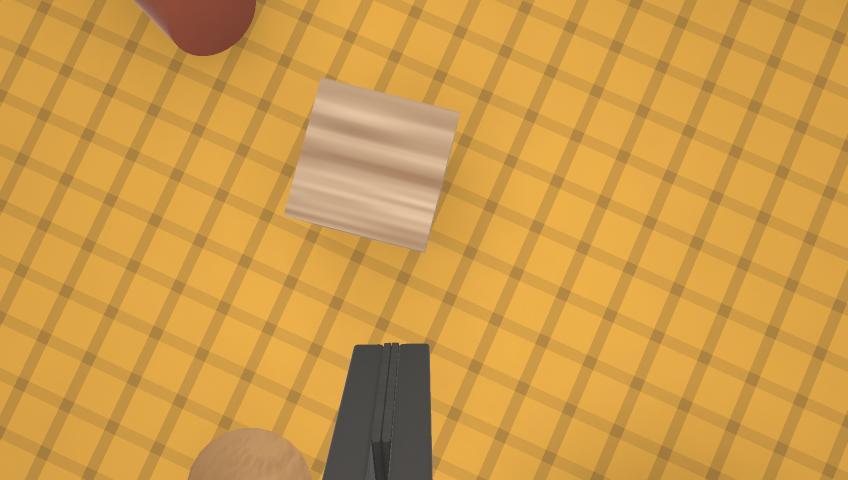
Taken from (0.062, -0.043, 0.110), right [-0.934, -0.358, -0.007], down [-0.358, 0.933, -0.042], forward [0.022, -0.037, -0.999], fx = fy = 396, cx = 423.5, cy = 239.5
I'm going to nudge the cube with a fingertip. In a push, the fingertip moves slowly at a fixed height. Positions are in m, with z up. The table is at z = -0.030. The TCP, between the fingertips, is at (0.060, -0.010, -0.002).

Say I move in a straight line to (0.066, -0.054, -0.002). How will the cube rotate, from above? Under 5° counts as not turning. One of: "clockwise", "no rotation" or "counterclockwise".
counterclockwise
